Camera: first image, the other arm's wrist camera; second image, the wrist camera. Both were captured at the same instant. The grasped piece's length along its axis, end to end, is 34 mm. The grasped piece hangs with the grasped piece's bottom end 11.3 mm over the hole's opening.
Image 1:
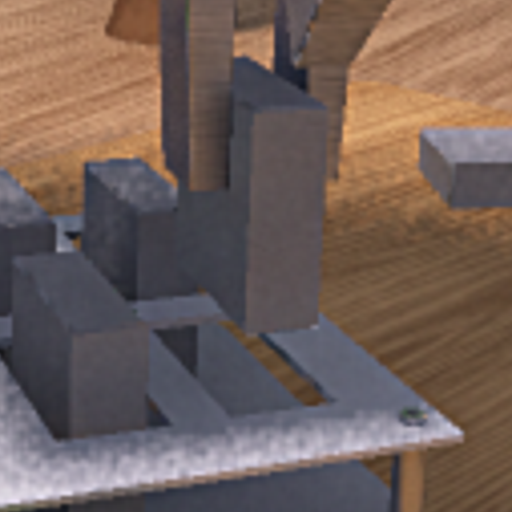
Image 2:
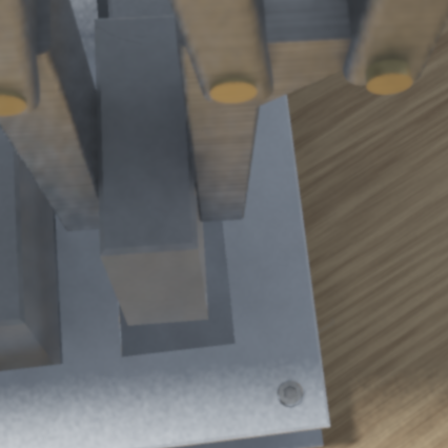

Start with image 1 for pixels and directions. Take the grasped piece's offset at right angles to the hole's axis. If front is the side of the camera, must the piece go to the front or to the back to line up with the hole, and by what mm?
To the back, 1.5 mm.
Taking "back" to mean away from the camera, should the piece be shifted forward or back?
back
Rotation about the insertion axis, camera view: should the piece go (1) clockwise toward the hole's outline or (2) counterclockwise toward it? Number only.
2
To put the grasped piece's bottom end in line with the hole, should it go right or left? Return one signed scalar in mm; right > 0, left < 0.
-0.6
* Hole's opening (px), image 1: [236, 360]
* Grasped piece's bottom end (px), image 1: [242, 294]
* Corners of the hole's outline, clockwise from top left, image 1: [143, 321], [240, 310], [339, 402], [230, 417]
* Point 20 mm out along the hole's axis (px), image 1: [241, 237]
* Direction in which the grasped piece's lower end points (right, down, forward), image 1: [-0.03, 0.98, 0.21]
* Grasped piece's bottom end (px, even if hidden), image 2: [164, 220]
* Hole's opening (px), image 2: [168, 234]
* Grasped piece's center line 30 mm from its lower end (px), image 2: [146, 140]
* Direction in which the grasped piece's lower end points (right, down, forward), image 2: [-0.09, 0.36, 0.93]
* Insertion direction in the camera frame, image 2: [-0.09, 0.36, 0.93]
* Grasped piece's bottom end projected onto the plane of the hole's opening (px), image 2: [169, 244]
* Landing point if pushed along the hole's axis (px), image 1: [239, 364]
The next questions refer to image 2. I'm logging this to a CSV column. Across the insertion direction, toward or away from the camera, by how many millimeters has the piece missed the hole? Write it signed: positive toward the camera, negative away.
1.6
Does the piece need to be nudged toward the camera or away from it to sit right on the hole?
Away from it
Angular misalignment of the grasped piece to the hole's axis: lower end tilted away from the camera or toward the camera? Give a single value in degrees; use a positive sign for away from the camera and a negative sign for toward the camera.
0.0
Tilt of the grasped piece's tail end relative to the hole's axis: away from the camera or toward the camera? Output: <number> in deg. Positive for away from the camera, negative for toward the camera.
0.0
